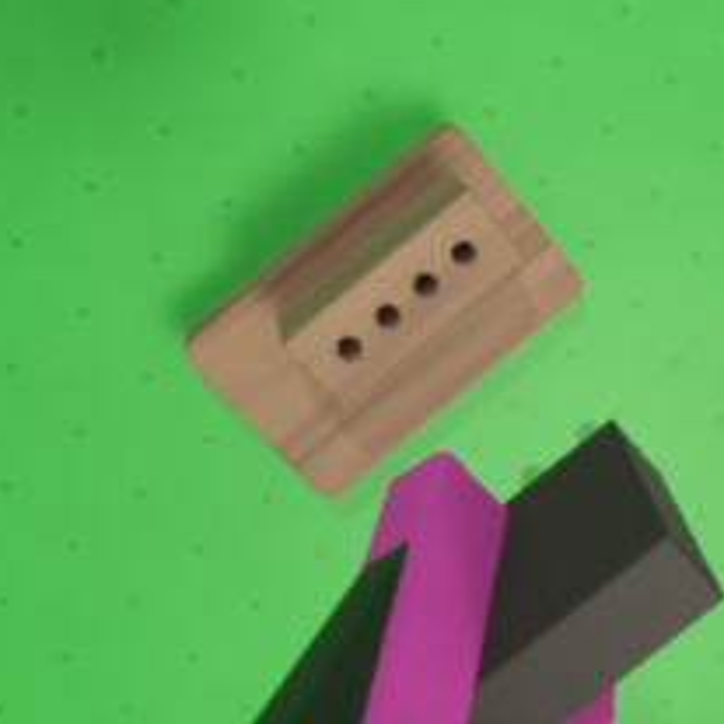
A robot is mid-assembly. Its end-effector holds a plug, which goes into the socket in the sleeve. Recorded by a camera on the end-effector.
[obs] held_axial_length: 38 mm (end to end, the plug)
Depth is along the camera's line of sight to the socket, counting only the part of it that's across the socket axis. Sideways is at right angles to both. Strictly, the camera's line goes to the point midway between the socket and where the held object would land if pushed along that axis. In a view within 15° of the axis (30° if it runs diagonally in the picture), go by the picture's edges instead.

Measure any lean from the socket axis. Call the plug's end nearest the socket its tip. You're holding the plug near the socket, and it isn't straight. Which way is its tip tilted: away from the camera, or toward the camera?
toward
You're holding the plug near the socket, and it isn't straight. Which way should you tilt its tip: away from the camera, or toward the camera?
away
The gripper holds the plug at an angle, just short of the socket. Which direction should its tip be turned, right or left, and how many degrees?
Left, 6 degrees
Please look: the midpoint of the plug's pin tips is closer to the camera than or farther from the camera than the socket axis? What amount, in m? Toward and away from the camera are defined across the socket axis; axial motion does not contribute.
Farther, 0.0068 m
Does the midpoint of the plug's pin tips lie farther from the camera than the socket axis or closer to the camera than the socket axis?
Farther
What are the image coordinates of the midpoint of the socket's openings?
(406, 301)
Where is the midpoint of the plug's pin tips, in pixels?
(505, 498)
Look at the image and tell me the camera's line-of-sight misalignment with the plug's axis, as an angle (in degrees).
26 deg
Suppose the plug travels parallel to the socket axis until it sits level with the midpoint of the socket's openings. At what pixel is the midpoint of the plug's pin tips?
(421, 339)
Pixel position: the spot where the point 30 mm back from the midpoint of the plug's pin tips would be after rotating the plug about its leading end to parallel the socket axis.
(566, 613)
